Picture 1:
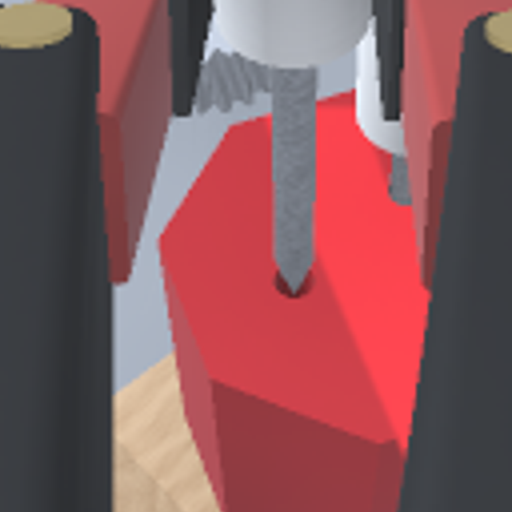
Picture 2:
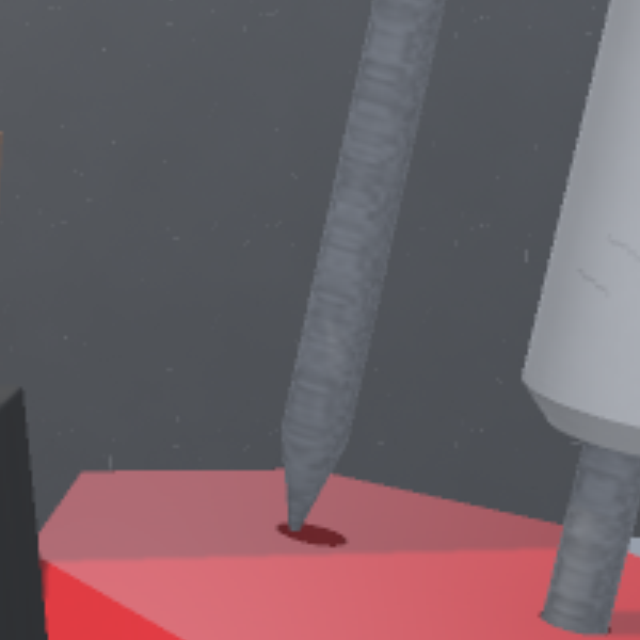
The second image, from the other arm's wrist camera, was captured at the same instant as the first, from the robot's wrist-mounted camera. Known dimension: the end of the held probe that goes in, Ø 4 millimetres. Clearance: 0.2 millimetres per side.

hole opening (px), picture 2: [311, 534]
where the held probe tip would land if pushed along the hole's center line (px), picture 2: [293, 532]
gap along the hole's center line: 0.1 mm
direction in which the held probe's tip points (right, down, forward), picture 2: [-0.24, 0.94, 0.22]
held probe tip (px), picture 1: [294, 289]
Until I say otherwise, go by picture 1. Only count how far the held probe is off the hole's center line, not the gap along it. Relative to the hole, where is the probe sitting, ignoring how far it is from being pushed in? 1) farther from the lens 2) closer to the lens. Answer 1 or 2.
2
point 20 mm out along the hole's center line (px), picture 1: [294, 161]
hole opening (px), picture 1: [294, 280]
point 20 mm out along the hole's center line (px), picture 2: [382, 212]
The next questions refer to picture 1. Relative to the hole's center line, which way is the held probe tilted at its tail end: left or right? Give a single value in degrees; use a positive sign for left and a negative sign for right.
0
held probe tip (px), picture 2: [294, 530]
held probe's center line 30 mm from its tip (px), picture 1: [294, 97]
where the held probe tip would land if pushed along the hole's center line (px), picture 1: [294, 290]
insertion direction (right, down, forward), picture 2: [-0.24, 0.94, 0.22]
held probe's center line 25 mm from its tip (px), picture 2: [382, 122]
